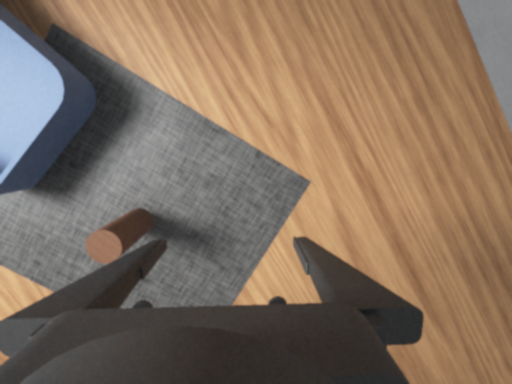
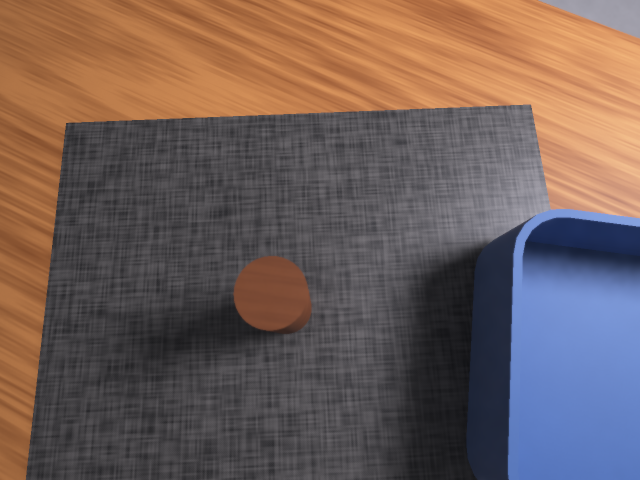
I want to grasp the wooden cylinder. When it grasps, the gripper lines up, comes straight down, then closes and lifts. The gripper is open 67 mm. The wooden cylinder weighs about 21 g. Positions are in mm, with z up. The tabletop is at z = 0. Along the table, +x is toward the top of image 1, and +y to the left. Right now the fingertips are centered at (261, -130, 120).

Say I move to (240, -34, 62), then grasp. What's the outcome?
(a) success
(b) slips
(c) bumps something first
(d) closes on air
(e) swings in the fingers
a

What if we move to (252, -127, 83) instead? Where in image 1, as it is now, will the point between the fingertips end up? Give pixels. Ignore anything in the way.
(228, 235)

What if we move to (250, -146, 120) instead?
(259, 261)

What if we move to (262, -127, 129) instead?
(222, 246)

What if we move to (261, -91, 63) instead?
(181, 215)

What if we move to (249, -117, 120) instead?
(206, 262)

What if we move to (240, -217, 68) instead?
(352, 243)

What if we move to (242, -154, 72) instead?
(268, 243)

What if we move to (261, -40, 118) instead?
(60, 243)
